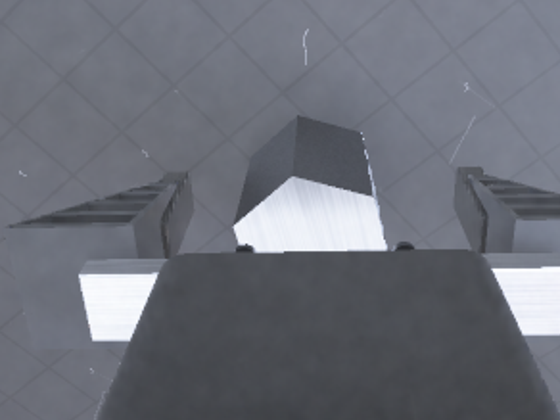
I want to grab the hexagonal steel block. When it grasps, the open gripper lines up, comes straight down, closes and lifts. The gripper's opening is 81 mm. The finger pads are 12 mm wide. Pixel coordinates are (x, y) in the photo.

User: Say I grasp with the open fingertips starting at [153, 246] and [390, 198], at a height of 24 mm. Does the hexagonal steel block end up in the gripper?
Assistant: Yes.
